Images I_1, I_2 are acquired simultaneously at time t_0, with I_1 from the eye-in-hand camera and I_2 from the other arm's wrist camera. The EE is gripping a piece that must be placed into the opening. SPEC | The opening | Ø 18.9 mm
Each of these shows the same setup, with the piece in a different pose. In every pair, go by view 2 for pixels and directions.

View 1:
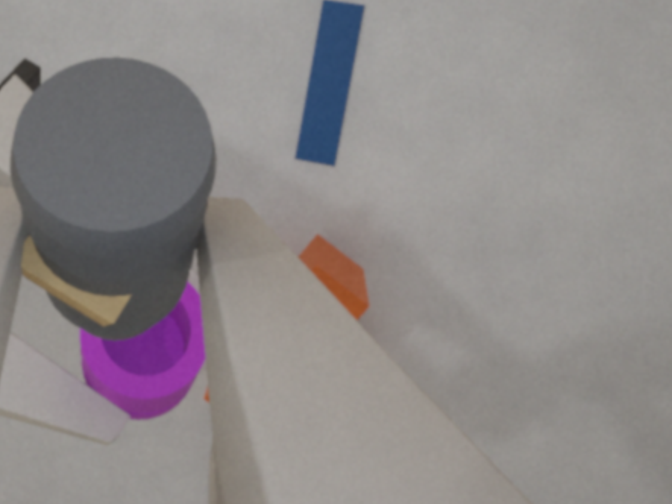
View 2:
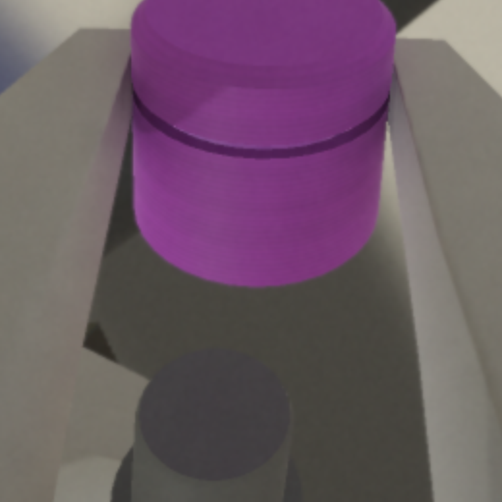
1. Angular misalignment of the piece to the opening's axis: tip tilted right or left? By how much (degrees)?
3° right
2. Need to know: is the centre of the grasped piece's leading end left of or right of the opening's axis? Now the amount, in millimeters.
4 mm left
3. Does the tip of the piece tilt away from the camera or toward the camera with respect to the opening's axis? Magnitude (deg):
0°
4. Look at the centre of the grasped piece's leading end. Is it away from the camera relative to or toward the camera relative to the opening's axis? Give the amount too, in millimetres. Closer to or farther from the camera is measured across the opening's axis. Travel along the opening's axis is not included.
5 mm toward
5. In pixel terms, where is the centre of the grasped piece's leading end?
x=215, y=409

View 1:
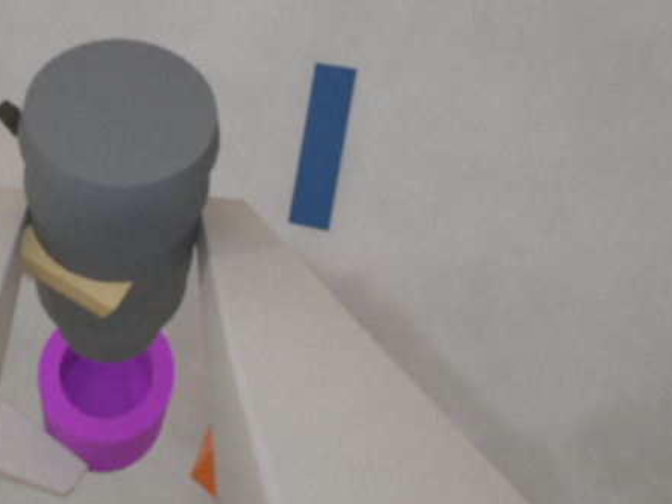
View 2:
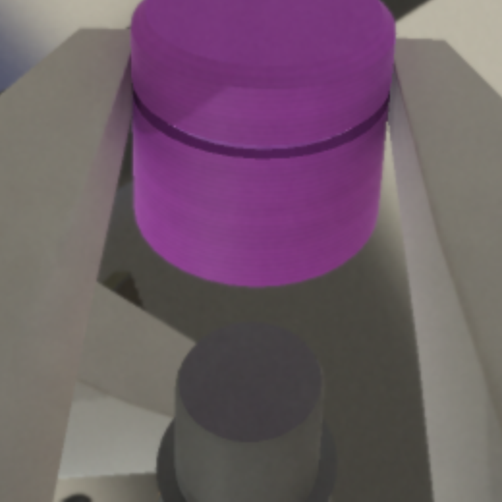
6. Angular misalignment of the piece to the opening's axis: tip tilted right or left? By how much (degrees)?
0°
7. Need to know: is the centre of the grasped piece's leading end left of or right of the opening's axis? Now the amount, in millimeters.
0 mm
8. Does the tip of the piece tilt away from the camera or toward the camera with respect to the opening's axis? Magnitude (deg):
0°
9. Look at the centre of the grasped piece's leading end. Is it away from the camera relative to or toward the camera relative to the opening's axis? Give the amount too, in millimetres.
0 mm
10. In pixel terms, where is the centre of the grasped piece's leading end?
x=250, y=377
